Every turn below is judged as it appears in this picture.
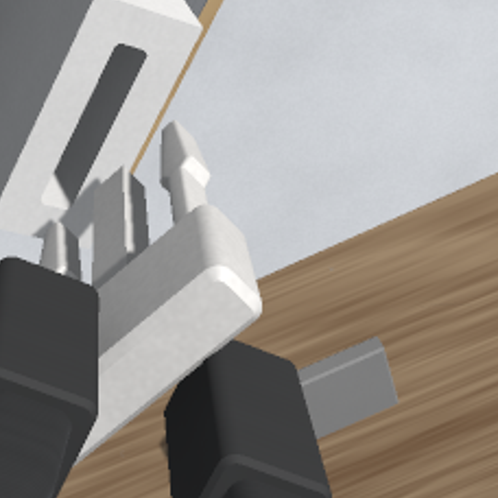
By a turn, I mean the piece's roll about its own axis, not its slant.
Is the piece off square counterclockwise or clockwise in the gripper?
clockwise
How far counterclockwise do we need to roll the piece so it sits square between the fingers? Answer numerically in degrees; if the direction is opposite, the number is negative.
23.0
